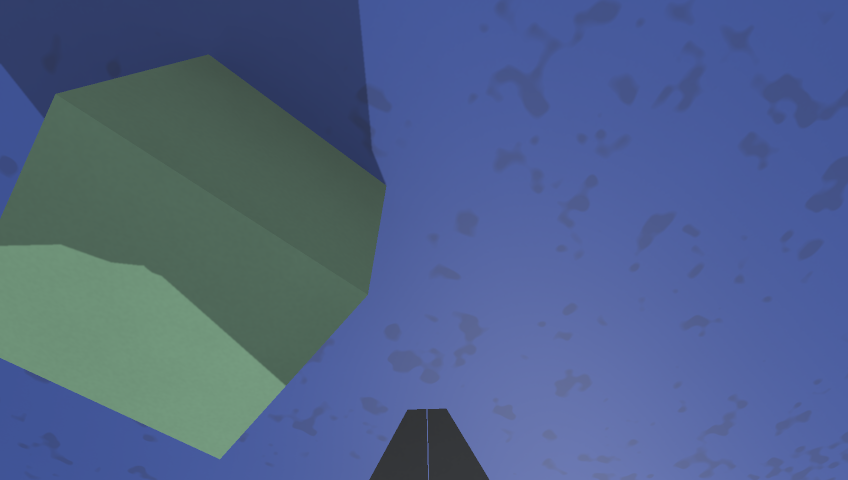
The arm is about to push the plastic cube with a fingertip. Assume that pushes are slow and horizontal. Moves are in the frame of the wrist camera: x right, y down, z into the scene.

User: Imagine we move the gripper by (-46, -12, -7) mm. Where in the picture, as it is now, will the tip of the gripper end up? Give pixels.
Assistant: (189, 370)

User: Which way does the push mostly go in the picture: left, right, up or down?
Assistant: left

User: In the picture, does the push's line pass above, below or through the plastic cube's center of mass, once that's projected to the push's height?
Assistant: Below it

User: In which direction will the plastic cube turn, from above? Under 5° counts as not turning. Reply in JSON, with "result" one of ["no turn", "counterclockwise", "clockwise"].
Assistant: {"result": "clockwise"}

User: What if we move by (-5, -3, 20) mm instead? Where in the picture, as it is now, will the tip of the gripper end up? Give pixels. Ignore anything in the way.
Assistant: (405, 376)
